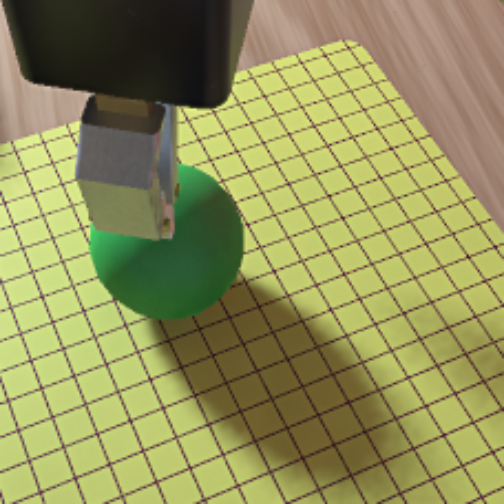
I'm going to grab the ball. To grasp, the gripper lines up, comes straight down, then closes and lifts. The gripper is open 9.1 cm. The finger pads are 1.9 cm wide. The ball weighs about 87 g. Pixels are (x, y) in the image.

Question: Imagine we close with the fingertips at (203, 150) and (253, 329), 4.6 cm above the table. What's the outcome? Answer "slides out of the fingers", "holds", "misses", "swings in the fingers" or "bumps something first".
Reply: slides out of the fingers
